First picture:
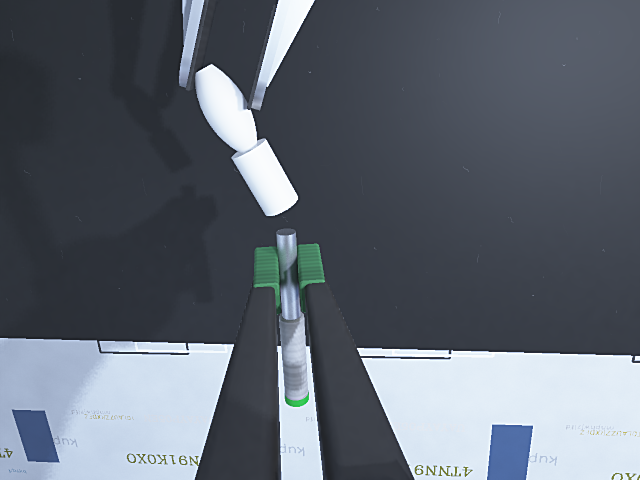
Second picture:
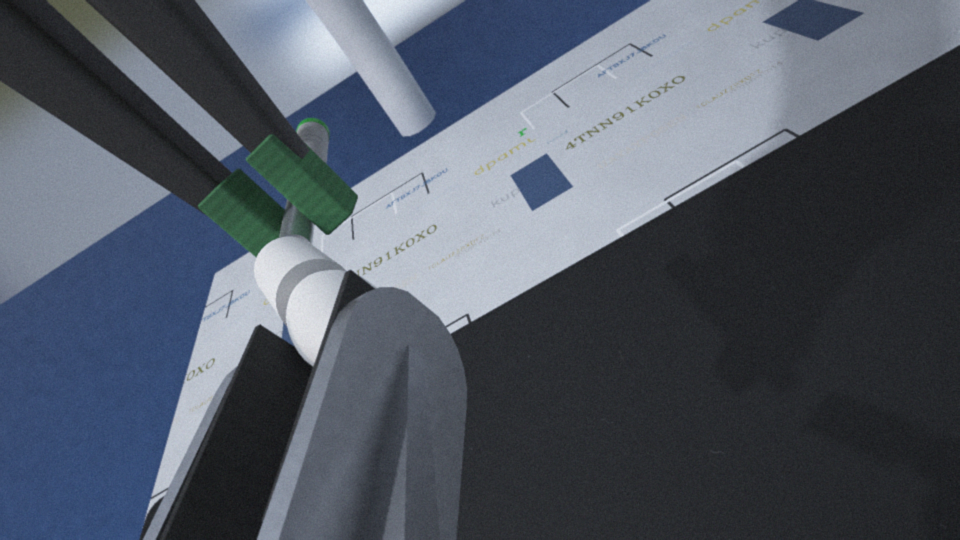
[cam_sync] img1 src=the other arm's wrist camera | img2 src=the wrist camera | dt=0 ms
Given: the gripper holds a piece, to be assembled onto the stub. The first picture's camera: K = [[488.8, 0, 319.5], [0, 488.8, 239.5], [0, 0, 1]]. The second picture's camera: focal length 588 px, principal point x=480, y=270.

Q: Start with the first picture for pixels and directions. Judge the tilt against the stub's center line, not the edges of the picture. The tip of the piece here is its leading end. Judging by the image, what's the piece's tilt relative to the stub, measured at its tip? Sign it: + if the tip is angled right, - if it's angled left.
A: 25.0°
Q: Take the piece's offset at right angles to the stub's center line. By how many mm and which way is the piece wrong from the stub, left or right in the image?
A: 1 mm left
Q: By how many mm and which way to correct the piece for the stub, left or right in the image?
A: 1 mm right
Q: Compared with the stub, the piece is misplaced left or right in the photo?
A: Left
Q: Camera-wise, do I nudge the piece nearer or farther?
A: farther
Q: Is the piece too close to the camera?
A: Yes.
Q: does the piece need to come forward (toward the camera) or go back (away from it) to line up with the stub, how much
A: back, 1 mm
